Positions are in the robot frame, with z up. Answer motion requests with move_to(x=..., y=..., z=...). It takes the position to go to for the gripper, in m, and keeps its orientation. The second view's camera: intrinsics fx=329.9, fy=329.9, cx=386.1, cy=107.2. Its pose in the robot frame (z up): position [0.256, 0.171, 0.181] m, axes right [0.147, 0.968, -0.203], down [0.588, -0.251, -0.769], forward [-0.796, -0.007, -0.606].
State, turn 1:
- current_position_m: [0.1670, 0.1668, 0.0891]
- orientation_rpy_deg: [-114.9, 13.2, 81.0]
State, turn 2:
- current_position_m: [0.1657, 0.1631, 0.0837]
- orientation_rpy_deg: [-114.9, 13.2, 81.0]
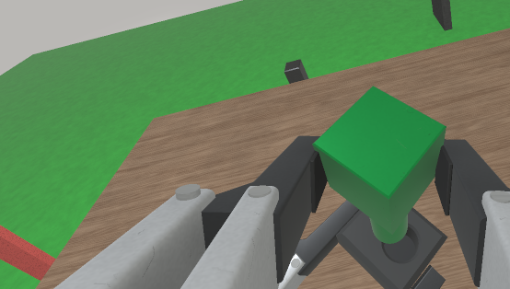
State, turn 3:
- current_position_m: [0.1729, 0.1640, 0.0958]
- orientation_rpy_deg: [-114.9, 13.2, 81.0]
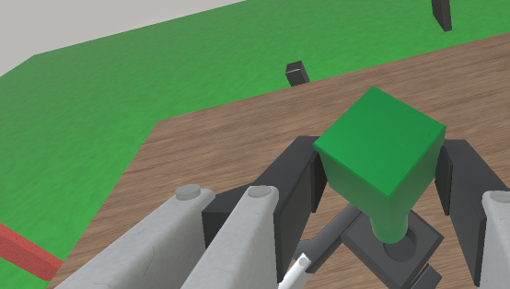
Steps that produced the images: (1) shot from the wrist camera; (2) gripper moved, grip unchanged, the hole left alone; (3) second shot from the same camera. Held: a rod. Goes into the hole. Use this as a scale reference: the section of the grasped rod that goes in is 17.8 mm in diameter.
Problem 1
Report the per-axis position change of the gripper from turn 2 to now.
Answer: [0.0072, 0.0009, 0.0121]
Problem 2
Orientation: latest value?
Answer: [-114.9, 13.2, 81.0]
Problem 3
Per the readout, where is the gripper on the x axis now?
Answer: 0.1729
